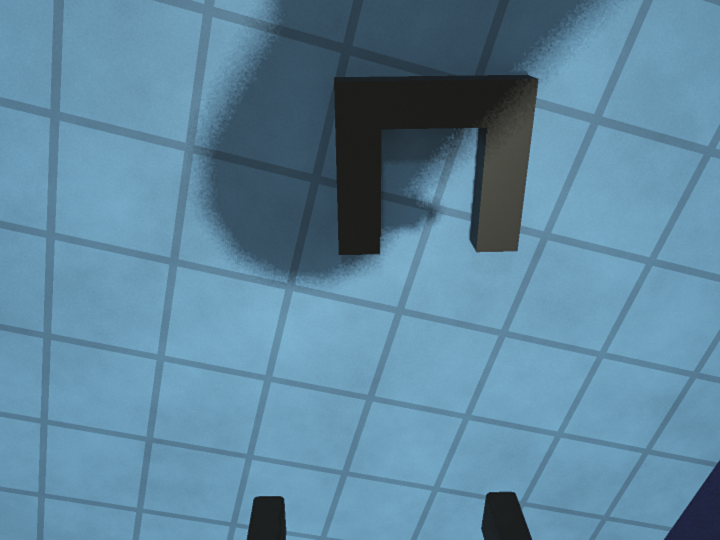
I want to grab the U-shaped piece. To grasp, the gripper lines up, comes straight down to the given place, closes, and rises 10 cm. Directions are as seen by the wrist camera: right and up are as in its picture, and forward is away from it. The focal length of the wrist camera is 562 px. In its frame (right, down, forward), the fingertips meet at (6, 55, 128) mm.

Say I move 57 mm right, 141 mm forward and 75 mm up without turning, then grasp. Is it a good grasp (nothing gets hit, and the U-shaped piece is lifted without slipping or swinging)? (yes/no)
yes

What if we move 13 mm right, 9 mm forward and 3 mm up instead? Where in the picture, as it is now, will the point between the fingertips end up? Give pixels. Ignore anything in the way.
(436, 481)

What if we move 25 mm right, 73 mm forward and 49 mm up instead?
(444, 287)

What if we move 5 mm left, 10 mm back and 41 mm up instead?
(361, 338)

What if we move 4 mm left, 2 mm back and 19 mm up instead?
(366, 432)
